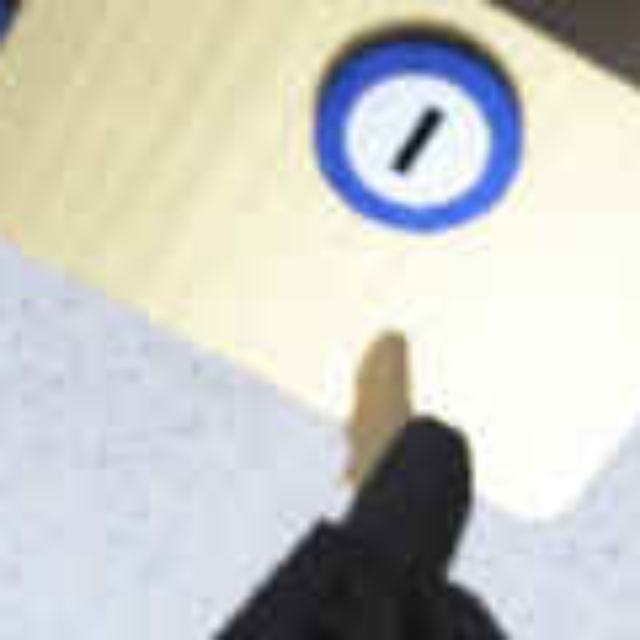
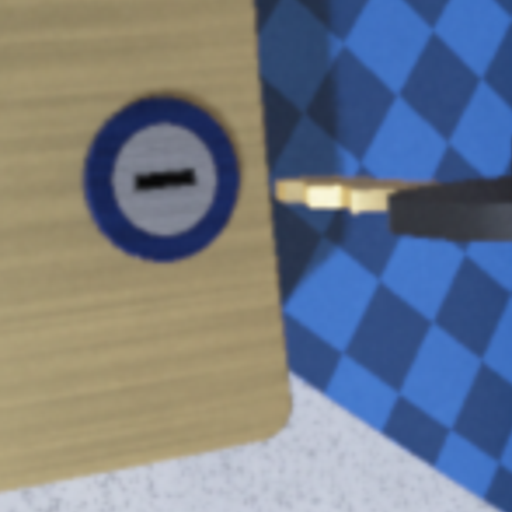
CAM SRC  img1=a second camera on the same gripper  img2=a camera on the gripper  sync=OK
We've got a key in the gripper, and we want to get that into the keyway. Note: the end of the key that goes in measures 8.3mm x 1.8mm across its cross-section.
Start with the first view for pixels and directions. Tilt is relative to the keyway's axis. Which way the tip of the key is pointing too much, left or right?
It points too much to the left.

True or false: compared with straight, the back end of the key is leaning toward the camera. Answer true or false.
true

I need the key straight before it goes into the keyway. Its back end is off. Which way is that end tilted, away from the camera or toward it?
Toward the camera.

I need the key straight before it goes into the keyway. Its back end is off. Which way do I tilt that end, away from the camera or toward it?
Away from the camera.
